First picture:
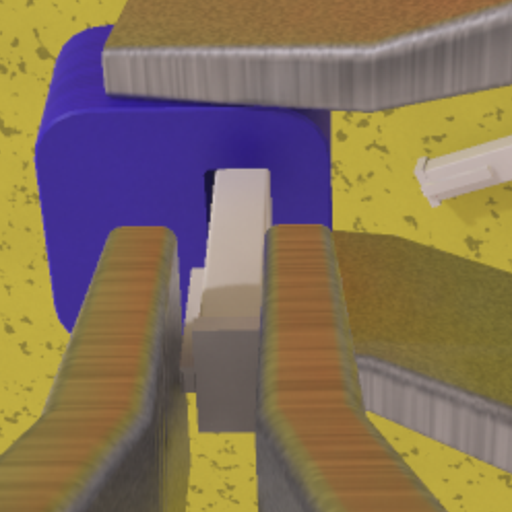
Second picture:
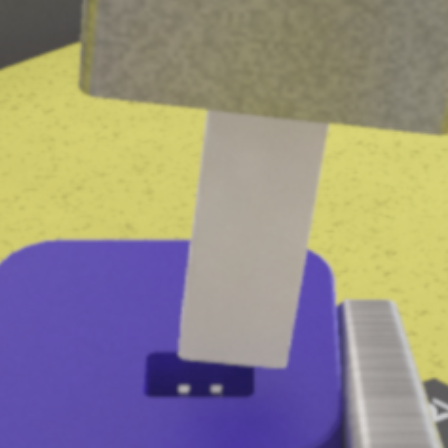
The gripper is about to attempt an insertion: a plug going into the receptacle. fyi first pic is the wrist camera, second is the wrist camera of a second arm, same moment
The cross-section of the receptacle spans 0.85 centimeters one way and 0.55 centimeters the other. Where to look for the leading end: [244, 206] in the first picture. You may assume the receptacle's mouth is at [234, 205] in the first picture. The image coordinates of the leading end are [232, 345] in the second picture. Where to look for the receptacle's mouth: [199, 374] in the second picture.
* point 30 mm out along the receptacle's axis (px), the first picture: [219, 417]
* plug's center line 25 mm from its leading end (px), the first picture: [233, 351]
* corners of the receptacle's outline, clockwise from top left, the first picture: [203, 169], [261, 168], [264, 241], [208, 242]
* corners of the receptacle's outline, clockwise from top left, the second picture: [146, 351], [254, 351], [254, 397], [142, 397]
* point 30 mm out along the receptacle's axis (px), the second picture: [189, 20]
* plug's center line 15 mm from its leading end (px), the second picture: [257, 177]
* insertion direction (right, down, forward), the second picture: [0.00, 0.81, 0.59]
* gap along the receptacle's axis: 0.004 m
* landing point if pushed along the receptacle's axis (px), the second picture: [233, 384]
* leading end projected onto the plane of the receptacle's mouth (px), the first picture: [245, 183]
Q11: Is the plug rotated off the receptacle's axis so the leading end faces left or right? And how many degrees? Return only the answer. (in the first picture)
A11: 0°
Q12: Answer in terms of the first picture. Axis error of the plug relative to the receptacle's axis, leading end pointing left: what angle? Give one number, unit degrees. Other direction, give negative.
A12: 0
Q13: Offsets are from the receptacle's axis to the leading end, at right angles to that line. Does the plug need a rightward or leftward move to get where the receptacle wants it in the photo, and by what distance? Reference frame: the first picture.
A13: Leftward, 1 mm
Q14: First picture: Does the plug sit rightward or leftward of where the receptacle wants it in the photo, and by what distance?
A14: Rightward, 1 mm
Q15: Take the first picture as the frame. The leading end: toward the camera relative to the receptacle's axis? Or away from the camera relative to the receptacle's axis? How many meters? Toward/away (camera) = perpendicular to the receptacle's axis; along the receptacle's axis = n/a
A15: toward, 0.003 m
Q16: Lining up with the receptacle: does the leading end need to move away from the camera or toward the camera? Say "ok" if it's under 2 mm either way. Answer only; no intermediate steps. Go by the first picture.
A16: away
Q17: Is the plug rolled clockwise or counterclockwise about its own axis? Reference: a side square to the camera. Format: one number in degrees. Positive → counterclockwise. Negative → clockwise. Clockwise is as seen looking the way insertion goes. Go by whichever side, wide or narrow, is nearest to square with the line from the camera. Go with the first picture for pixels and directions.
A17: 6
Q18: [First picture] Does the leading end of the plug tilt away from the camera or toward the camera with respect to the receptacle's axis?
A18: away
